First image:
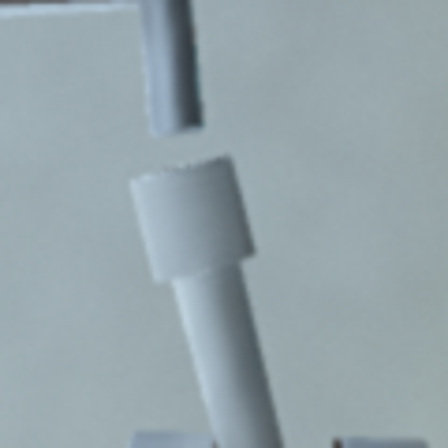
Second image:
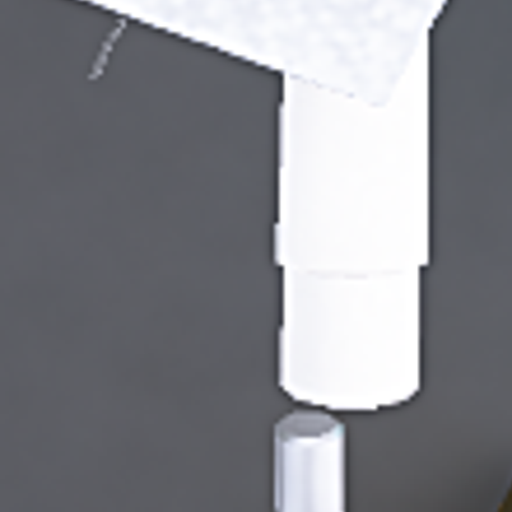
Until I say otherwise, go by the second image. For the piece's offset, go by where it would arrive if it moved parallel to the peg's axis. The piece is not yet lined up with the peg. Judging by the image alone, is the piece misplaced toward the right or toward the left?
Toward the right
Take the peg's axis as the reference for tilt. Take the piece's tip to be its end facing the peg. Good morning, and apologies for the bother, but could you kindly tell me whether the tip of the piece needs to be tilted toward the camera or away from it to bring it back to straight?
Away
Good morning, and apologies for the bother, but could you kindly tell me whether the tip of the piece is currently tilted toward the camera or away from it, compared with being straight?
Toward
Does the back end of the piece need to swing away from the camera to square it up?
No
